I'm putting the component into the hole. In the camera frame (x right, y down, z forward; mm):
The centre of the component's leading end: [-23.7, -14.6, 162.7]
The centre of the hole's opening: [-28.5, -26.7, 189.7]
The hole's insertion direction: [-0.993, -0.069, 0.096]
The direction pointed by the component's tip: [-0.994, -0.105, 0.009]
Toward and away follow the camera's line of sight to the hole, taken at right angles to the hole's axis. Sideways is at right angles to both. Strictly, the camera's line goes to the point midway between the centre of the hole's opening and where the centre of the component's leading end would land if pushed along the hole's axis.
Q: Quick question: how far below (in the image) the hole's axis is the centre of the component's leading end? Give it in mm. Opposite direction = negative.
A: 8.8
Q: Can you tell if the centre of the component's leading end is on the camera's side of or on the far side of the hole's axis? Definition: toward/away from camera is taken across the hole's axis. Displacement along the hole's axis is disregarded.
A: Camera's side
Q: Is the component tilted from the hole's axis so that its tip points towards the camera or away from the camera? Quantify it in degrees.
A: 5 degrees towards
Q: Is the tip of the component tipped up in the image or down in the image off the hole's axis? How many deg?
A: 3 degrees up
